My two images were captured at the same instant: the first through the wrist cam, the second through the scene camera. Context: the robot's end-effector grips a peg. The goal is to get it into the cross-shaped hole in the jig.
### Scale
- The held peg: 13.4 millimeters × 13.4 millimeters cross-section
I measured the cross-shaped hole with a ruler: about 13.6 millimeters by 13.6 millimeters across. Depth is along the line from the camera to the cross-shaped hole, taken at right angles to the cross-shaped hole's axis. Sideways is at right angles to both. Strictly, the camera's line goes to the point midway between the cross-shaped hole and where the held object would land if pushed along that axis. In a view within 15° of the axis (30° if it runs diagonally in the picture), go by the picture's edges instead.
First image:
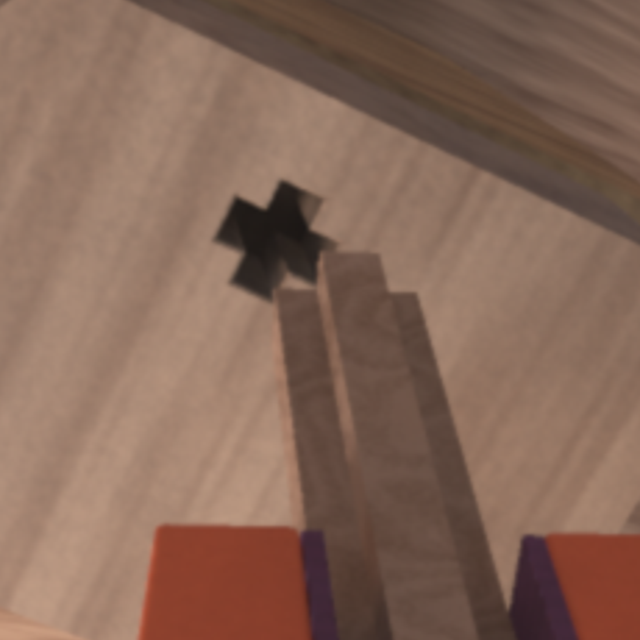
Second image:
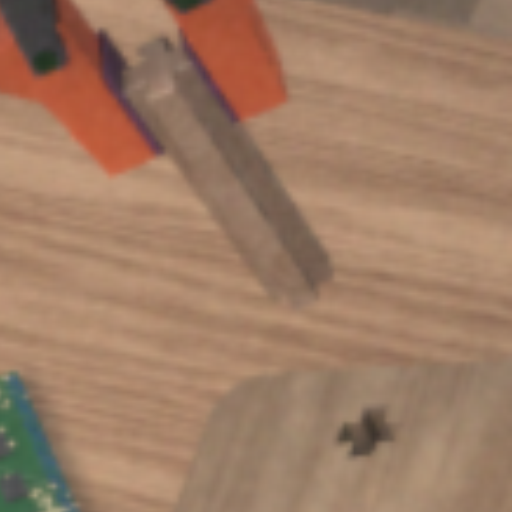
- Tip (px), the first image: (342, 313)
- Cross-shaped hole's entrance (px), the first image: (277, 241)
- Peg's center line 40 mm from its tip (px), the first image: (392, 562)
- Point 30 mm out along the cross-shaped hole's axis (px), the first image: (307, 323)
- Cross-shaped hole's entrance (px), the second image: (368, 430)
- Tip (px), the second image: (302, 281)
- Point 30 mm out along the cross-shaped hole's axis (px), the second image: (314, 332)
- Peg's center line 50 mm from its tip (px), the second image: (193, 122)
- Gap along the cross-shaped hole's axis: 39.7 mm
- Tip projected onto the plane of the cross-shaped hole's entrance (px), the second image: (375, 413)
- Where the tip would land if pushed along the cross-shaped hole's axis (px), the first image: (296, 206)

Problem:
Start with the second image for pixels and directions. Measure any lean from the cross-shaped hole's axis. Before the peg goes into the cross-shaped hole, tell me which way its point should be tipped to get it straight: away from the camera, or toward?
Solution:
Toward

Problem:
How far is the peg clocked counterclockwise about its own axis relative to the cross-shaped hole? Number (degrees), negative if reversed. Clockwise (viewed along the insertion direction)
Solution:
23.3

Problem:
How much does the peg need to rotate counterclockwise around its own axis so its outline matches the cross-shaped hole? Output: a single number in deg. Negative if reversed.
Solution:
-23.3

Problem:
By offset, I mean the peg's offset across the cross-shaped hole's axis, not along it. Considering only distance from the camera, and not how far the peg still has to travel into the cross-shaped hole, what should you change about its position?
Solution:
Move it closer to the camera

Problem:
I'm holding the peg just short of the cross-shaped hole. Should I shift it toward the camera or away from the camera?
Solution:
I should shift it toward the camera.

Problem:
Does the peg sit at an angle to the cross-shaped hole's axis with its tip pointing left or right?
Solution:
Right

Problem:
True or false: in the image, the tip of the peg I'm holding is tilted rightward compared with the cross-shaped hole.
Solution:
True
